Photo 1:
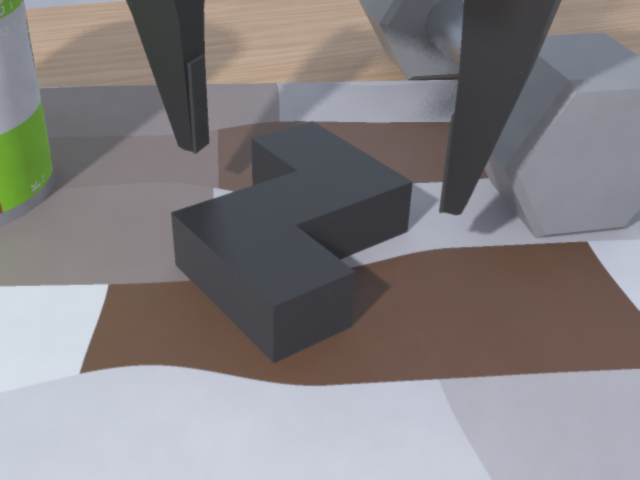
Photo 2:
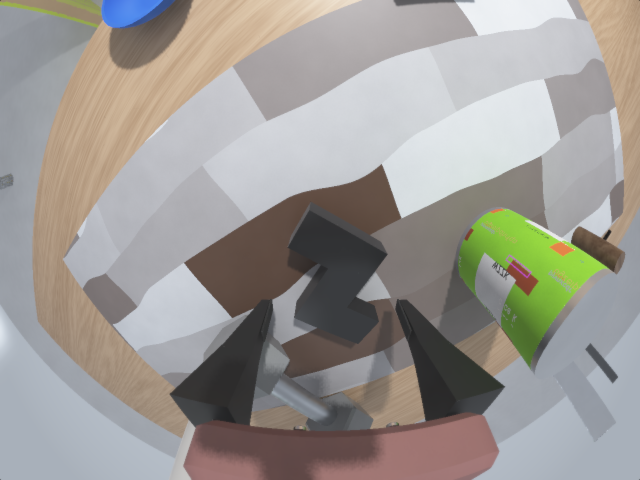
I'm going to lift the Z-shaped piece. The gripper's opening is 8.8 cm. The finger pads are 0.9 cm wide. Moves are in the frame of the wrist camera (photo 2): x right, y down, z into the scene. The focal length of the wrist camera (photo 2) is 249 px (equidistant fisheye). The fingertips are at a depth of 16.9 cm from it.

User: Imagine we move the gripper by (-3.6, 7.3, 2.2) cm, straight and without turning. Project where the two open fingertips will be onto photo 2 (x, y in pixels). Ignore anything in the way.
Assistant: (241, 373) and (341, 378)

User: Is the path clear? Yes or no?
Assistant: No

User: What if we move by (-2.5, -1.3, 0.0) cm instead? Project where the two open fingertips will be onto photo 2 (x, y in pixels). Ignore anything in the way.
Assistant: (238, 285) and (362, 287)

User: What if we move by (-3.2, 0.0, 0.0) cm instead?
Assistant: (230, 302) and (352, 305)

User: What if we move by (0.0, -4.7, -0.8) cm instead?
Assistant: (269, 237) and (401, 238)
